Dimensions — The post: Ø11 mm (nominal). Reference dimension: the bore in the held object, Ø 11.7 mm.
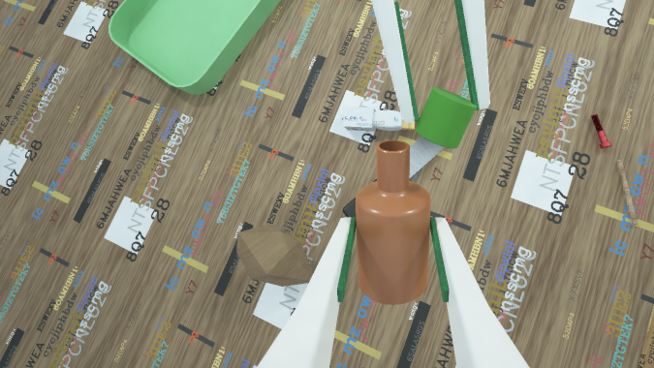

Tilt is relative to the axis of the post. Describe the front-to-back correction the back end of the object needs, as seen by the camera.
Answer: Leaning toward the camera
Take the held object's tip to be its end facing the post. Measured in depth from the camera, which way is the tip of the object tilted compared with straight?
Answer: Toward the camera
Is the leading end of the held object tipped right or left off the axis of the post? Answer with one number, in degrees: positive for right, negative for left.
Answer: -21
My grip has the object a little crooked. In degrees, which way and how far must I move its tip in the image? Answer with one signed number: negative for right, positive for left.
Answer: -21°
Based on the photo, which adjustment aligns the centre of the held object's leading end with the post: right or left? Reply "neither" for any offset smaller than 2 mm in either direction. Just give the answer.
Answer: left
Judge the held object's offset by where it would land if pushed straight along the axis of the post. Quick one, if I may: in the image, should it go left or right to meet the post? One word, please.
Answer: left
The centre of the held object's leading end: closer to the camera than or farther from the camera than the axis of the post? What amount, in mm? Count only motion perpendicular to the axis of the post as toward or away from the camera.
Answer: 0.9 mm farther
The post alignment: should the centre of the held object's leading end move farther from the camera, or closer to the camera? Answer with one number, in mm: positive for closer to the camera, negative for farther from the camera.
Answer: 0.9
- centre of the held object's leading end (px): (436,137)
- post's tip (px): (393,145)
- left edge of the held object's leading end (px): (414,129)
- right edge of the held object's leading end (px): (458,146)
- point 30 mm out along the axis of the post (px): (393,53)
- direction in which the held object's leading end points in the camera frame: [-0.36, 0.90, 0.26]
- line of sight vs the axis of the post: 68°
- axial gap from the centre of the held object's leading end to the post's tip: 2.8 mm
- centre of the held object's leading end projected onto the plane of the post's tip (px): (436,145)
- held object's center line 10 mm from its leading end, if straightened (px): (437,108)
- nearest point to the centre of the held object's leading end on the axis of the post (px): (393,137)
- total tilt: 21°
